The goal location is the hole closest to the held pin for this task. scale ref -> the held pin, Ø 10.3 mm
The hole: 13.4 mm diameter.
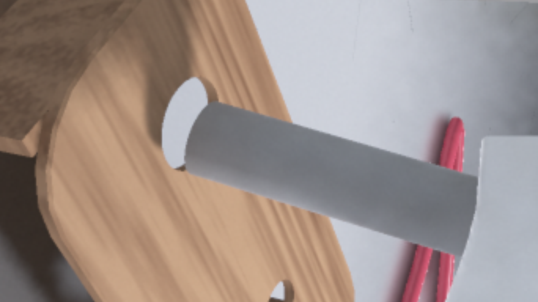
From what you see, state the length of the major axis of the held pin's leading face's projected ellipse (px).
77 px

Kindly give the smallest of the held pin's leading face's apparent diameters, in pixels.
31 px

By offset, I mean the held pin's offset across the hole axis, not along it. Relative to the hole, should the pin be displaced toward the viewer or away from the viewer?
Away from the viewer

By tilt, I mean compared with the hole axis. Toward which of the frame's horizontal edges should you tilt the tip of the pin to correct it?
Toward the bottom edge

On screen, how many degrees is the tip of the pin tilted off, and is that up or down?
6°, up

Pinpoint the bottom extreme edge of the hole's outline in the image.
(180, 171)

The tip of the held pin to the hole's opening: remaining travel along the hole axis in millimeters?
5.3 mm

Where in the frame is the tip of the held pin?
(205, 137)

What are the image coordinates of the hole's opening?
(191, 123)

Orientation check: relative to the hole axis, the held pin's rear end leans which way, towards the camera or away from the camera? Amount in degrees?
away, 8°

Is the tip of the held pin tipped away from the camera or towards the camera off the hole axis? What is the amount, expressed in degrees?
towards, 8°
